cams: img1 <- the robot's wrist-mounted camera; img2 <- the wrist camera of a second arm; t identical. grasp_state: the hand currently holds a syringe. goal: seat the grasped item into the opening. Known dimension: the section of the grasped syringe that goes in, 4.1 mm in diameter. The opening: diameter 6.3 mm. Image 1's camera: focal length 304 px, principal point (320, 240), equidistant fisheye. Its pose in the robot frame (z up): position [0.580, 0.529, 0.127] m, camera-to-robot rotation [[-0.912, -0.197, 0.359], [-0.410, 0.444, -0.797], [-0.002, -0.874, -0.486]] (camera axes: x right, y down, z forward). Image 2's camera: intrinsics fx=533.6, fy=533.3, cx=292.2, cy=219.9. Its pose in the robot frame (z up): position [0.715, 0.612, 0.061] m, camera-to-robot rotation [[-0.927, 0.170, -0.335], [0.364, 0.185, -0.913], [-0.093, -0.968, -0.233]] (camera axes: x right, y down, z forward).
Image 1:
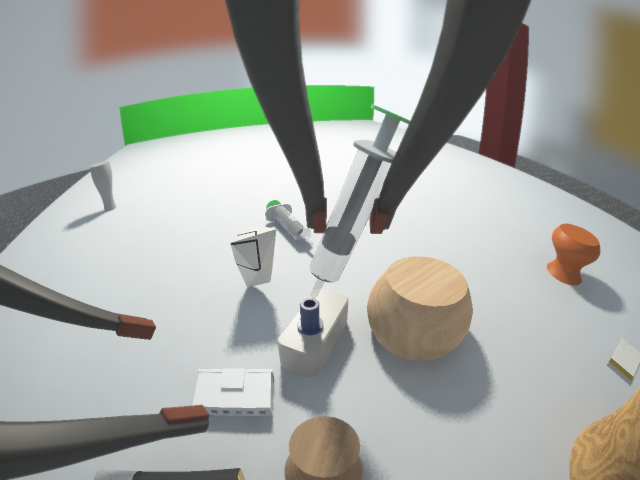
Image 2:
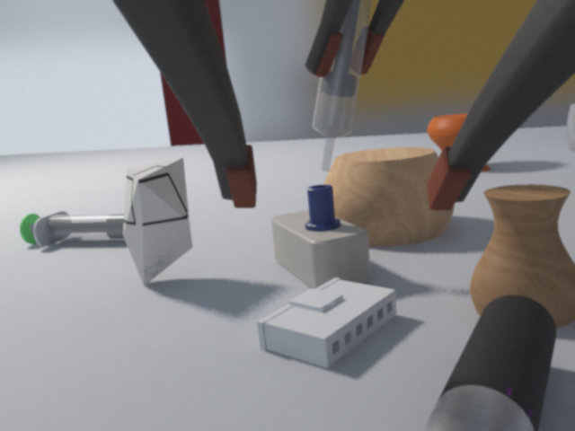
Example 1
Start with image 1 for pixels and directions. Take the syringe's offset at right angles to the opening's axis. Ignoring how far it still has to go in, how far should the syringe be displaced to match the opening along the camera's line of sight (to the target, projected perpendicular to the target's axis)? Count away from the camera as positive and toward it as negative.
+2 mm

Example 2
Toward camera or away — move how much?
2 mm away from the camera.

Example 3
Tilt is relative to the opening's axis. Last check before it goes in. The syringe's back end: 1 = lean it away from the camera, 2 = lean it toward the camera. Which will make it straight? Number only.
1

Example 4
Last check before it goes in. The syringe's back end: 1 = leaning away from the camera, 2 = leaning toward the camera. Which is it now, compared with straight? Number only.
2

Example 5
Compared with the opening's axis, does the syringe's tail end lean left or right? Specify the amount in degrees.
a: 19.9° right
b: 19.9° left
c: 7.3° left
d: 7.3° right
a

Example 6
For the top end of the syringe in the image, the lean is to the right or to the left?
right

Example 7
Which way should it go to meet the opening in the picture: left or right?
Left

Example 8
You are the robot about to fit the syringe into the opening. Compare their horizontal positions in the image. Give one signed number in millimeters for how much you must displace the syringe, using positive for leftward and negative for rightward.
+2 mm
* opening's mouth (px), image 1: (309, 303)
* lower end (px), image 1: (313, 296)
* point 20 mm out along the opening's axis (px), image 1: (308, 271)
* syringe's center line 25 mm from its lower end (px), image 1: (331, 257)
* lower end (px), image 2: (324, 171)
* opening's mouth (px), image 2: (319, 186)
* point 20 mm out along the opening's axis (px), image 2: (315, 135)
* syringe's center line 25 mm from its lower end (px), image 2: (335, 107)
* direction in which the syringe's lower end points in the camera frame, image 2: [-0.16, 0.99, 0.00]
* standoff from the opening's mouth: 6 mm
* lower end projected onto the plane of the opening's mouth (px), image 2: (326, 185)
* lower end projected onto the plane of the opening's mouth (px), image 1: (313, 305)
